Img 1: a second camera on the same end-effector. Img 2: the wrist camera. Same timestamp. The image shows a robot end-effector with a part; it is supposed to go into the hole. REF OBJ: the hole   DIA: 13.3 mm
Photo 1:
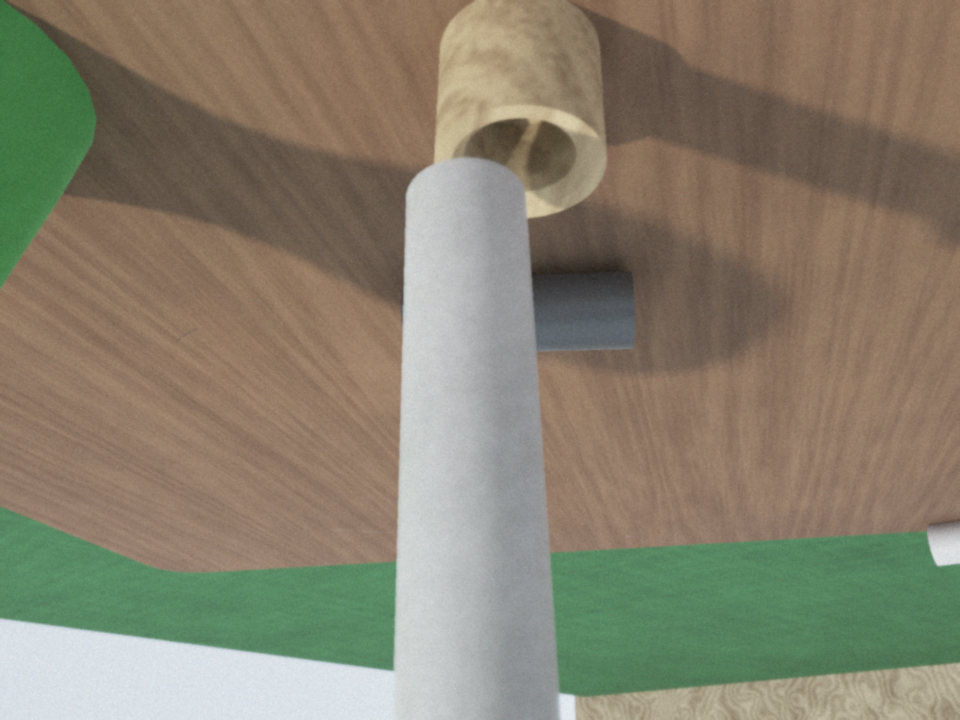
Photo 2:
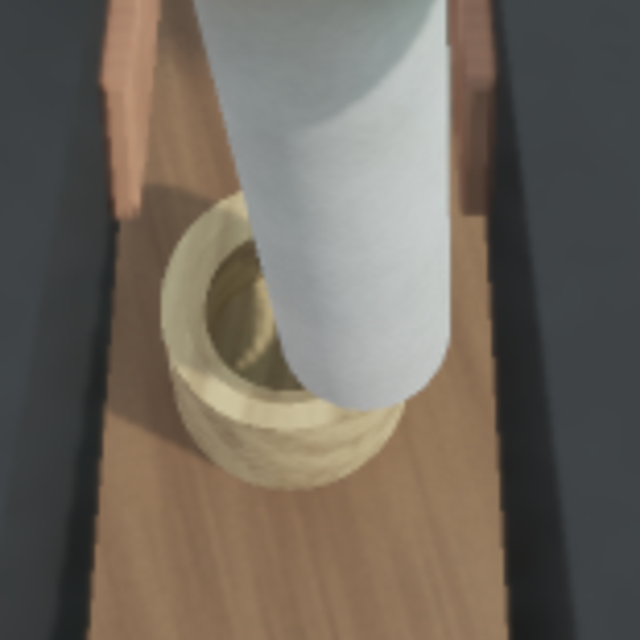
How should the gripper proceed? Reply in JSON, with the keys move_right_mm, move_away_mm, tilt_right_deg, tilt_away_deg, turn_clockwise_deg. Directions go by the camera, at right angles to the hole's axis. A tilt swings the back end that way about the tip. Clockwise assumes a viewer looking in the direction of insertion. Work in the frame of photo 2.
{"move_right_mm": -5.9, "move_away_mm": 4.6, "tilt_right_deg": 2, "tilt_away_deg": 4, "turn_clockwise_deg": 0}
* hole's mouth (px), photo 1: [520, 166]
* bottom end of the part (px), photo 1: [466, 200]
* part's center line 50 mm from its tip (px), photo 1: [476, 680]
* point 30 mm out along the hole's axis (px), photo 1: [521, 398]
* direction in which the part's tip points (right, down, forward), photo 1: [-0.02, -0.86, 0.51]
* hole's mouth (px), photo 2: [287, 303]
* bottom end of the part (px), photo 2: [364, 323]
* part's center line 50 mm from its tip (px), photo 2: [336, 110]
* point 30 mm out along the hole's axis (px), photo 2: [279, 163]
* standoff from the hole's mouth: 8.4 mm
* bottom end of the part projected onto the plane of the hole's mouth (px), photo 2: [363, 357]
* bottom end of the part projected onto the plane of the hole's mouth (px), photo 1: [467, 140]
